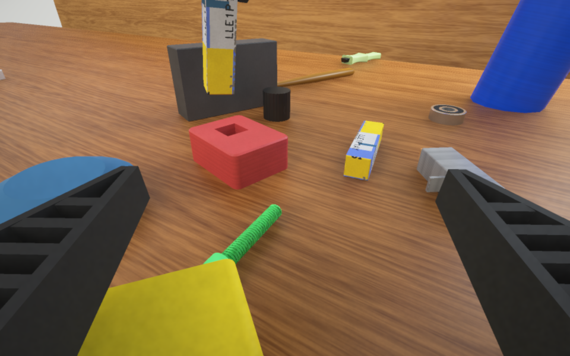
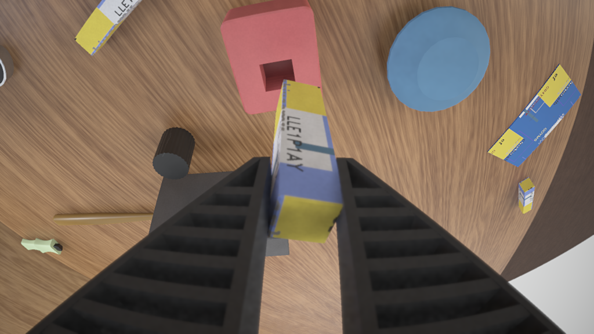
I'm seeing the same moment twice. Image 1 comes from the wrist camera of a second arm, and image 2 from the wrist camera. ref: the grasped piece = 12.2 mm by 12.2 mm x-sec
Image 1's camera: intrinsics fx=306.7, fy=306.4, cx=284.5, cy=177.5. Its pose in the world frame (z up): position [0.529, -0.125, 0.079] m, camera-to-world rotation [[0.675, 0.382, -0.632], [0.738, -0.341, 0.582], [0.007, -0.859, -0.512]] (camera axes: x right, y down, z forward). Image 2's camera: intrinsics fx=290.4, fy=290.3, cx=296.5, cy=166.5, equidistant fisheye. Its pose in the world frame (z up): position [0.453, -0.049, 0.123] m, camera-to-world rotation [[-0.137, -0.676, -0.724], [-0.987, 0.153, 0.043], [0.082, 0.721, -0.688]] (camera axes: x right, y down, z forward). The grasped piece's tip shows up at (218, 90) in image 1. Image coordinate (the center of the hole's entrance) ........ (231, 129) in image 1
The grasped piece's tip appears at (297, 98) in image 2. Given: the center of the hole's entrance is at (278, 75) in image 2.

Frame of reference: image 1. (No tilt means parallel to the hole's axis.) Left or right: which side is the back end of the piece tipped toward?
Right
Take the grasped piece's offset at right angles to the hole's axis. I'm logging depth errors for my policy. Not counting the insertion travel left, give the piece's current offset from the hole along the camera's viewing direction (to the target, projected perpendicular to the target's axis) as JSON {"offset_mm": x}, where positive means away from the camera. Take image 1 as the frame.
{"offset_mm": -4.8}
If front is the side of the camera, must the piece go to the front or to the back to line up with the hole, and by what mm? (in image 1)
To the back, 4.8 mm.
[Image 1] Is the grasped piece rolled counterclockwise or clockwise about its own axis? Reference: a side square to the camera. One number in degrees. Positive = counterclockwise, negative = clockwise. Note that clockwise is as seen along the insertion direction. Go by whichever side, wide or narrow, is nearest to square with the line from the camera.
10
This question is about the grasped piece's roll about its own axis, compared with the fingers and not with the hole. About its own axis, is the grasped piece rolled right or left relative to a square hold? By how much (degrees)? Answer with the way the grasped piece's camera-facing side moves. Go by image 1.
14° left
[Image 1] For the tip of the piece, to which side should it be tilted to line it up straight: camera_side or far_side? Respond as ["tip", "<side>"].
["tip", "camera_side"]
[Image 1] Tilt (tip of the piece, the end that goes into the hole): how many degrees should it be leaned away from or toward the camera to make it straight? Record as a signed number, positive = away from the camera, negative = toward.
-5°
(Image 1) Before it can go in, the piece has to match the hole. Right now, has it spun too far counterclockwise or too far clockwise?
clockwise
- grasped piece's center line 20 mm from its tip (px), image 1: (218, 45)
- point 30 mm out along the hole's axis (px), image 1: (226, 70)
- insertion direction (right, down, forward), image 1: [-0.01, 0.86, 0.51]
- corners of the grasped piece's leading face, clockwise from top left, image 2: (284, 80), (318, 87), (309, 116), (277, 109)
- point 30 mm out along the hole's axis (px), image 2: (281, 120)
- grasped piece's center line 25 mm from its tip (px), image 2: (299, 139)
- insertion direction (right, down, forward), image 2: [-0.08, -0.72, 0.69]
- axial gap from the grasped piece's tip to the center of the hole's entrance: 22.1 mm
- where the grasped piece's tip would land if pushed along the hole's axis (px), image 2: (292, 69)
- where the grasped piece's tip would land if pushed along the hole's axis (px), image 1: (223, 133)
